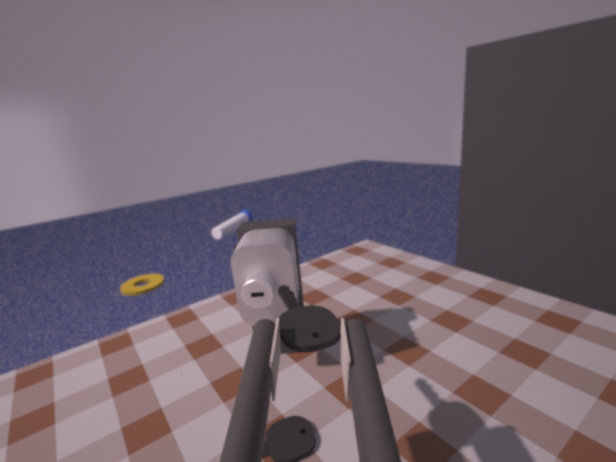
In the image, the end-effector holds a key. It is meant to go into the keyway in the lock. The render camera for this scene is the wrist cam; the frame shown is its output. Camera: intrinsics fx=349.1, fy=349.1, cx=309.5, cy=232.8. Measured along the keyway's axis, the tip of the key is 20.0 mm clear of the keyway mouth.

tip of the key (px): [282, 287]
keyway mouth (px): [257, 294]
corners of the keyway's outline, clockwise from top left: [250, 292], [263, 291], [264, 296], [251, 297]
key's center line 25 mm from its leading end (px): [299, 312]
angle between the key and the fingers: 23°
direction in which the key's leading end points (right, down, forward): [-0.39, -0.36, 0.85]
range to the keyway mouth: 21.8 cm
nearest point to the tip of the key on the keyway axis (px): [252, 312]
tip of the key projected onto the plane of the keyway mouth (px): [285, 271]
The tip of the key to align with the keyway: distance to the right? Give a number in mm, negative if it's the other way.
-13
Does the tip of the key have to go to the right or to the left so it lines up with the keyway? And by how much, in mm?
13 mm left
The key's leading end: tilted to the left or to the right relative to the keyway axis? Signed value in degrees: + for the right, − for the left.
-24
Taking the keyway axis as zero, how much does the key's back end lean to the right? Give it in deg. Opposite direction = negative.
24
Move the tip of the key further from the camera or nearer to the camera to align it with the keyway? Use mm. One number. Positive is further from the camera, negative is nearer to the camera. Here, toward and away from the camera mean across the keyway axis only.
19
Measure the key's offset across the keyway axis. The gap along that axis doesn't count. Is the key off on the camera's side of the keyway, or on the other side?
the camera's side
